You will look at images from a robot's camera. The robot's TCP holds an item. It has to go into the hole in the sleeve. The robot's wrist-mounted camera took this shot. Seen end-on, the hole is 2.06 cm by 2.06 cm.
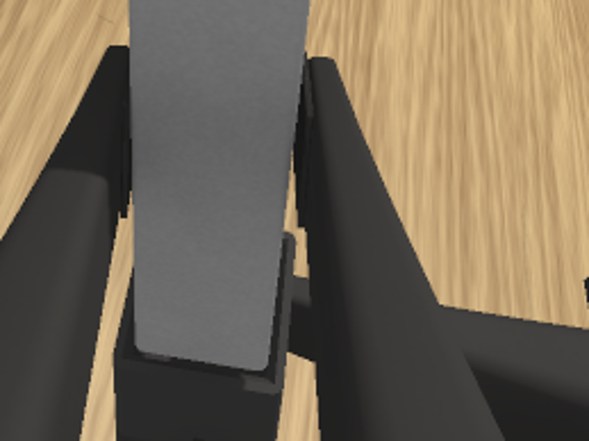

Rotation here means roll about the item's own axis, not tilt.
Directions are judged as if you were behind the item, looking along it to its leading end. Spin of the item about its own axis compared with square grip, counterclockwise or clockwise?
Clockwise
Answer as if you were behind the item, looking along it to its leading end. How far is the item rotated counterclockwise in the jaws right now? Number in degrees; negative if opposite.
-5.9
